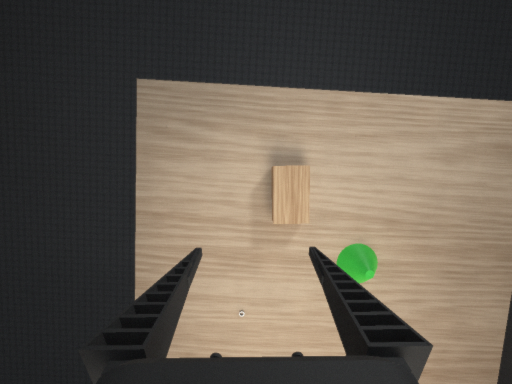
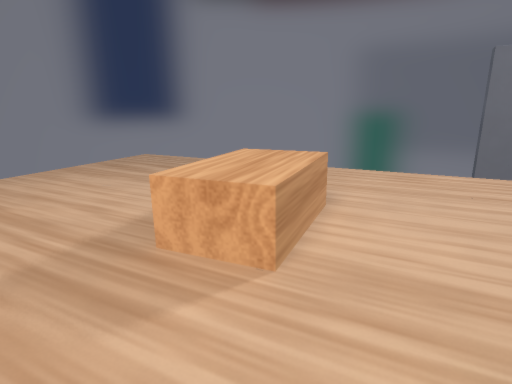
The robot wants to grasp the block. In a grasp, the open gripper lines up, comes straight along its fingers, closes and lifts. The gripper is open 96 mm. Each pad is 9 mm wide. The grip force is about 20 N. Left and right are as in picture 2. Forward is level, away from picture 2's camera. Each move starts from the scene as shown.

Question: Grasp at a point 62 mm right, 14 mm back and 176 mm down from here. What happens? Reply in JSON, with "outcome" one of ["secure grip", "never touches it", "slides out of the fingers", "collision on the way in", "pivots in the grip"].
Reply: {"outcome": "secure grip"}

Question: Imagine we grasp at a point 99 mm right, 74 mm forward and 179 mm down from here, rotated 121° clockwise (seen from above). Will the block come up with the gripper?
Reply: No

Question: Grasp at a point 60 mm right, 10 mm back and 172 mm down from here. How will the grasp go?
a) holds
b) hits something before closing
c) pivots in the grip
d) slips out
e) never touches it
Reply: a

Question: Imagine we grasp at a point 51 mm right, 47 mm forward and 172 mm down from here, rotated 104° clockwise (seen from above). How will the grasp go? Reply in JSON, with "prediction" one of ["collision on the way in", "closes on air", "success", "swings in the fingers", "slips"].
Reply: {"prediction": "slips"}

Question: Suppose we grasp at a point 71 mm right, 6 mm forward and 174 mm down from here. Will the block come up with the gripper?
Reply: Yes

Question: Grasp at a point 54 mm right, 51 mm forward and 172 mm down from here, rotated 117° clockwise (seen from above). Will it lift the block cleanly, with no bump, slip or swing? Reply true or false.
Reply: false
